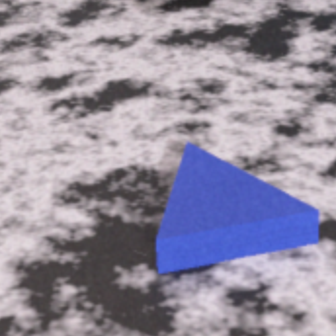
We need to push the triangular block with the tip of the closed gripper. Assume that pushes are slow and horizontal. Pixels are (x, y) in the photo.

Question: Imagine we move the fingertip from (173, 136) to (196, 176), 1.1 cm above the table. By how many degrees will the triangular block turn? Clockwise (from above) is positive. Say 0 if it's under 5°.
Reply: 0
